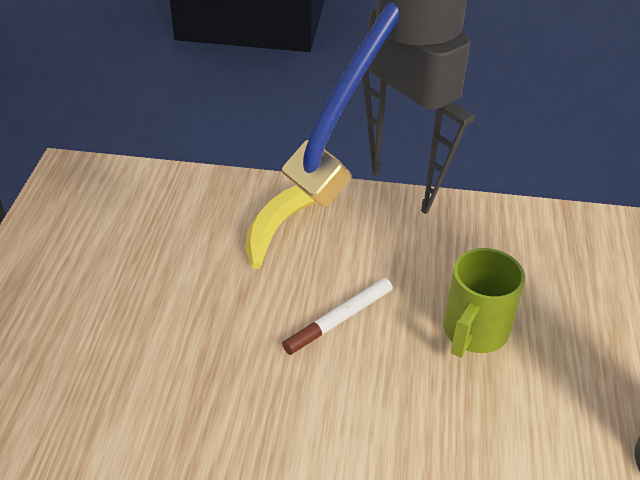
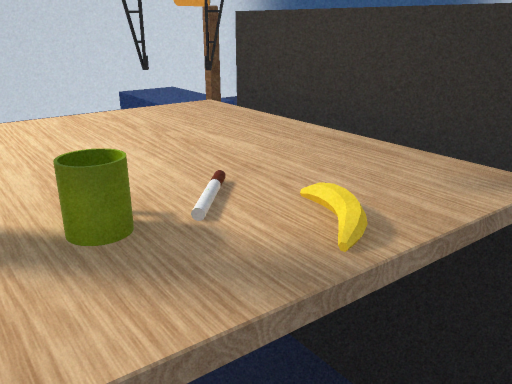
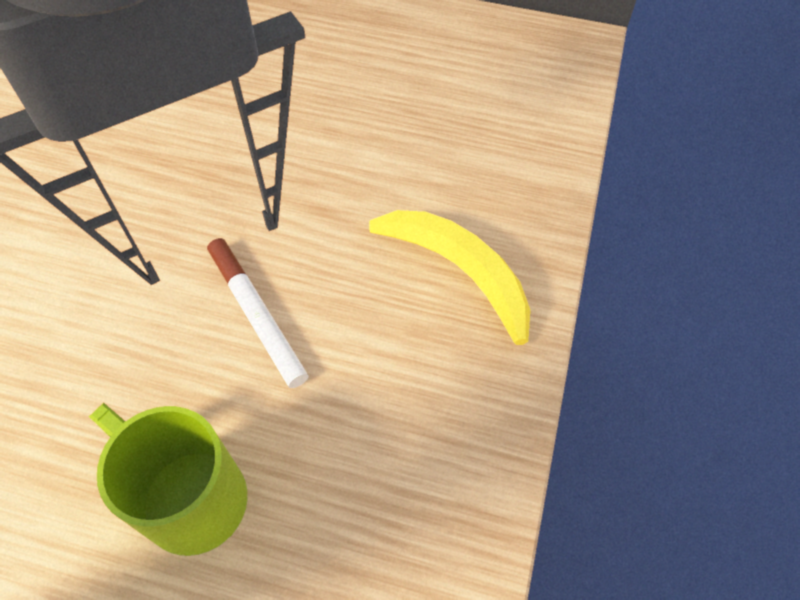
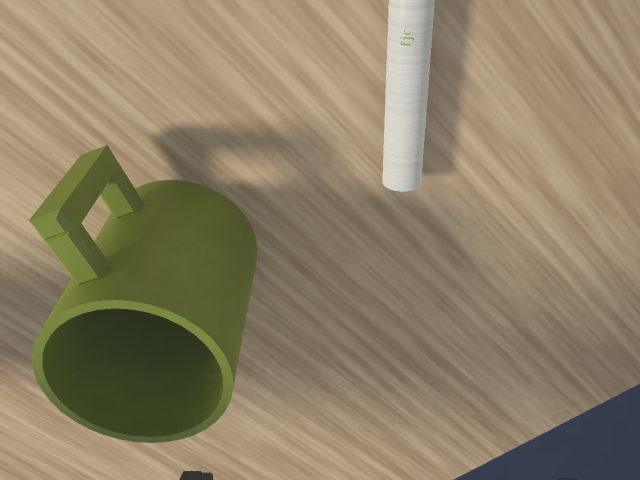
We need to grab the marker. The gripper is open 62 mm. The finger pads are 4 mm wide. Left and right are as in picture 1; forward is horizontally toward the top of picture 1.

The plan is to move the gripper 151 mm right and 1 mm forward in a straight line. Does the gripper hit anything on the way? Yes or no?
No
